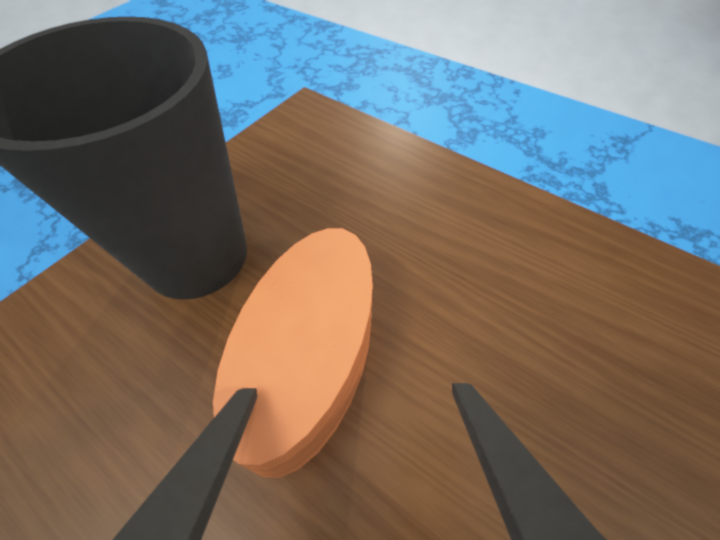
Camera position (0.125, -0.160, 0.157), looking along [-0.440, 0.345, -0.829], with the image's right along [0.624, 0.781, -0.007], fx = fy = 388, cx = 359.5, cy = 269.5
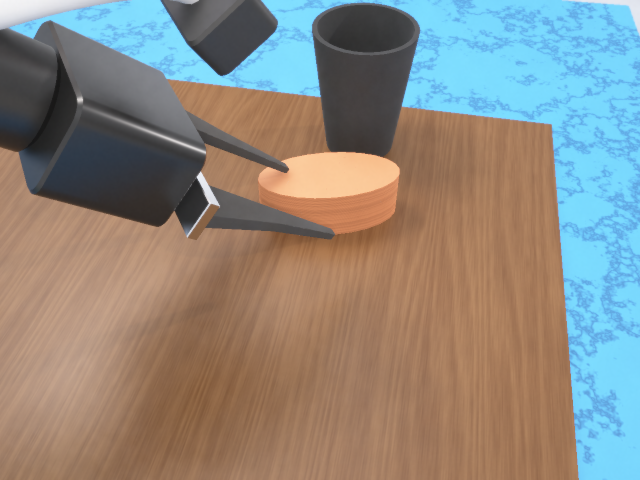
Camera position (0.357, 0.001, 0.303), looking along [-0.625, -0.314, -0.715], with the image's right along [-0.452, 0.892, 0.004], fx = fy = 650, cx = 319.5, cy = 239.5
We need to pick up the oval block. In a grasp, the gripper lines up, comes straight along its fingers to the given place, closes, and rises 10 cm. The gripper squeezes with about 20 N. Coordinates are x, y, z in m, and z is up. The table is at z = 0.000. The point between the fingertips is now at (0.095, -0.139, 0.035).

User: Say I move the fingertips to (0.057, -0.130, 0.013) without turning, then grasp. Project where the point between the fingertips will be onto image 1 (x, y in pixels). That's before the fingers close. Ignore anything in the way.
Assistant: (315, 320)

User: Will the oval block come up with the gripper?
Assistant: Yes
